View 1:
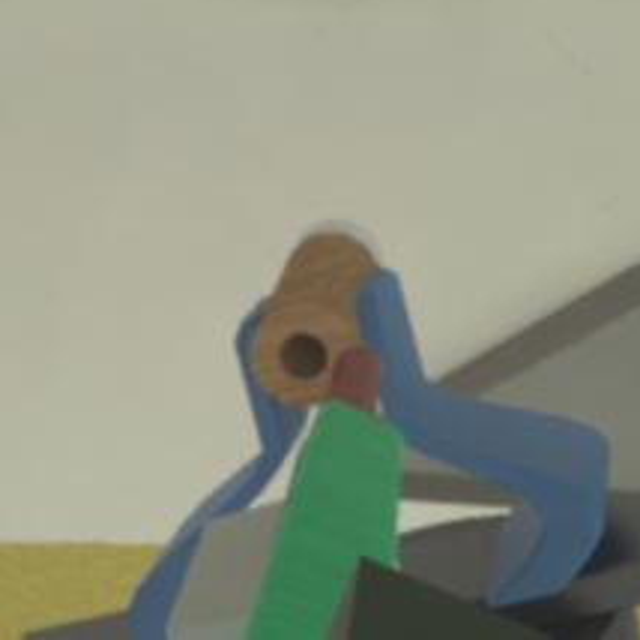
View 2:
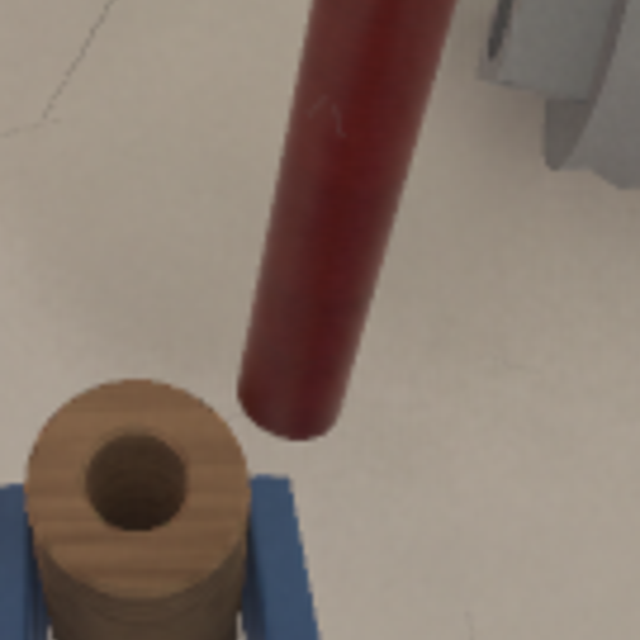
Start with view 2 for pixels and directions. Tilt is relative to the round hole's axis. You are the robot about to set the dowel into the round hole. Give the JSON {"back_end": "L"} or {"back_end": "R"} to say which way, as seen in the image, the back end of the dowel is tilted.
{"back_end": "R"}
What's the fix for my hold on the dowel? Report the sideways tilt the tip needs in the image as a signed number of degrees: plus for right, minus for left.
5°
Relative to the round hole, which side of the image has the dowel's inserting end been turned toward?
Left
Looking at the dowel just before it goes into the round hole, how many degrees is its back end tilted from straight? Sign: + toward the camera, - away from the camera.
-8°
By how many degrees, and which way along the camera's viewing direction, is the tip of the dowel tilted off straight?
8° toward the camera
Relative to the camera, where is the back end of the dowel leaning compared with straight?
Away from the camera
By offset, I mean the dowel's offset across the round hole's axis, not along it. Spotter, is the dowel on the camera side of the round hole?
No
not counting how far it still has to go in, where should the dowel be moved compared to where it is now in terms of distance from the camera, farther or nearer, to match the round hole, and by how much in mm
nearer, 2 mm
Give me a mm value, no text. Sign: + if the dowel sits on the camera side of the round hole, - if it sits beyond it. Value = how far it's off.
-2
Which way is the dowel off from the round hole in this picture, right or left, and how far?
Right, 10 mm
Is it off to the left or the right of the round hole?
right
